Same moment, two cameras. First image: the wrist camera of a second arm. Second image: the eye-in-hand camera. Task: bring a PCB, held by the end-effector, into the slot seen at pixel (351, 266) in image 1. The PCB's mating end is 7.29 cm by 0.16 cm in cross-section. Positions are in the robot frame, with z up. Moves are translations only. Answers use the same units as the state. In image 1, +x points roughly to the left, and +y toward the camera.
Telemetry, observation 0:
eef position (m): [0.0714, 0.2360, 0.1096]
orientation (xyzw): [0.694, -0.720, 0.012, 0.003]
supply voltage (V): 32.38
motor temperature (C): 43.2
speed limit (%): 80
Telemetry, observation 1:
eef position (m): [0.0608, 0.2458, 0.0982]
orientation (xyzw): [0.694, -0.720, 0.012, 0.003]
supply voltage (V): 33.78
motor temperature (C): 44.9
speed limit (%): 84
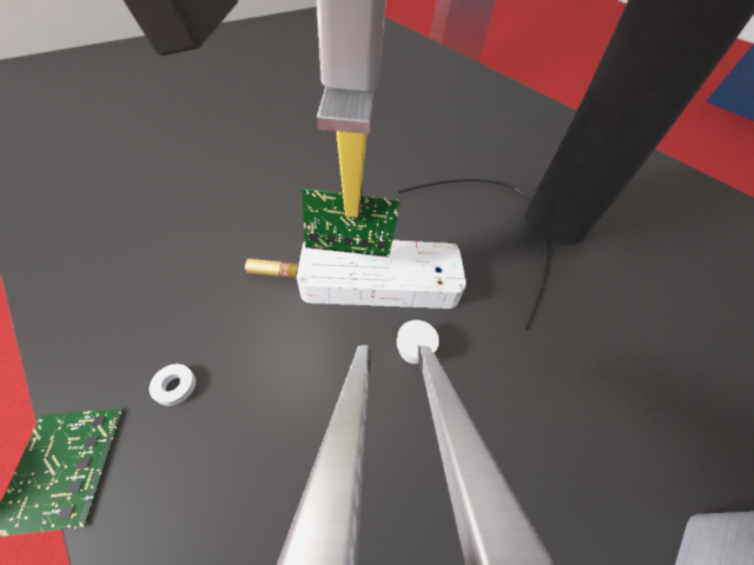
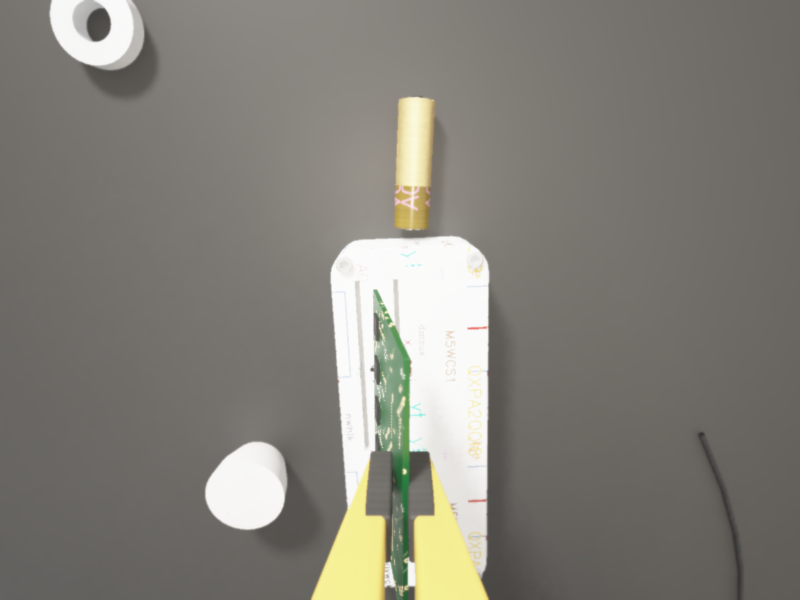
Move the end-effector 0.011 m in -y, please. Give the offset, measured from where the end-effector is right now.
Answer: [0.0000, -0.0110, 0.0000]
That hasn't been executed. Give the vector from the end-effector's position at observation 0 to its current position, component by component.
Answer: [-0.0106, 0.0098, -0.0114]
